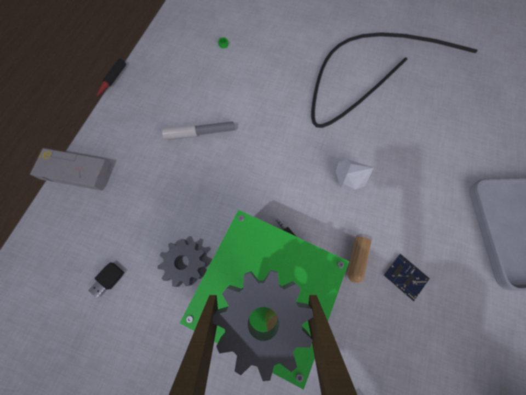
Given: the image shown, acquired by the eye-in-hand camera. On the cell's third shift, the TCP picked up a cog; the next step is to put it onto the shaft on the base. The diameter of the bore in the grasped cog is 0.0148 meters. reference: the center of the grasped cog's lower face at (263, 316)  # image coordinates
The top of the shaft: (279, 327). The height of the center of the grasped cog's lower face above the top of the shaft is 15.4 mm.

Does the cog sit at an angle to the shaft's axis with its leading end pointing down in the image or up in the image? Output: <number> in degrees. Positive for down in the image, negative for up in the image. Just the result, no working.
-6
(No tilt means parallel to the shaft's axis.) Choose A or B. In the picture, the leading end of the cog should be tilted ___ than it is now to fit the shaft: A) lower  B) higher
A
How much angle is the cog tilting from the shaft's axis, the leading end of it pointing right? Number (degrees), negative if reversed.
1
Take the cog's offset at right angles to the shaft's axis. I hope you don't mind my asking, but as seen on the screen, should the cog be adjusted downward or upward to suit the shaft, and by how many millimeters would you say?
Downward, 7.6 mm
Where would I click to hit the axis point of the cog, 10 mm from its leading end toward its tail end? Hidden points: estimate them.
(263, 321)
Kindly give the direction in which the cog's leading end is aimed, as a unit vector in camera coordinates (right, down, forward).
[0.00, 0.21, 0.98]
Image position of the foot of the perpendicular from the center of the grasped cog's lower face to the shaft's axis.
(281, 332)
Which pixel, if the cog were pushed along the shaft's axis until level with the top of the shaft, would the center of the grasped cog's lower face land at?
(262, 313)
